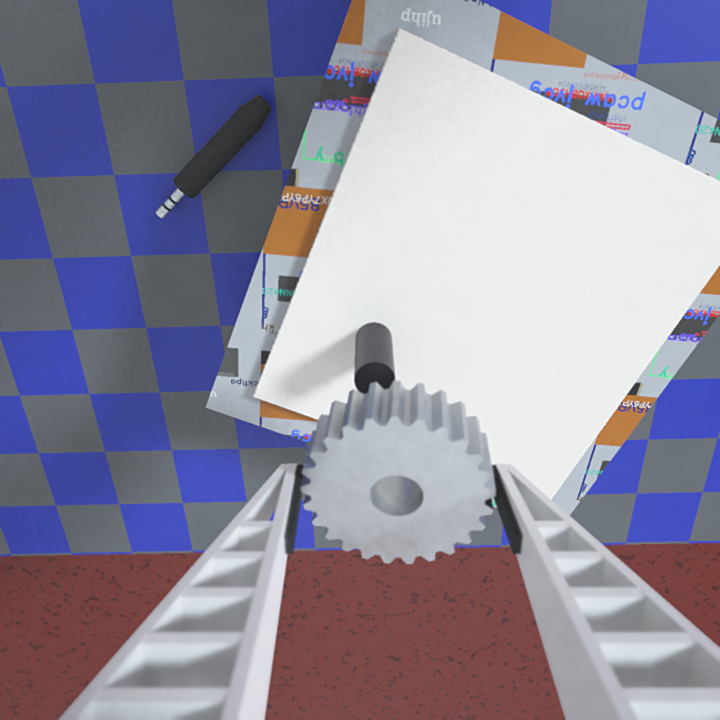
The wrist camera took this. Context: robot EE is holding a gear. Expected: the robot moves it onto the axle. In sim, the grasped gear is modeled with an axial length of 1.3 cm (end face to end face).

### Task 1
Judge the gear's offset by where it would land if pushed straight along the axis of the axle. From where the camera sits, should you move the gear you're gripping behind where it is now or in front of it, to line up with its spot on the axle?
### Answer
In front
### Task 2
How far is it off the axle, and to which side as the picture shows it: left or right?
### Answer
4.6 mm to the right
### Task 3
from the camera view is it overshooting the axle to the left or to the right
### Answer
to the right
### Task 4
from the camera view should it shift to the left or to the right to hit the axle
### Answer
to the left
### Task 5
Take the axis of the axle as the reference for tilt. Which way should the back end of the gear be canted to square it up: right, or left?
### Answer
It should be canted right.
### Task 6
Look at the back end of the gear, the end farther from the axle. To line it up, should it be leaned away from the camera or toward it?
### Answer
Toward it
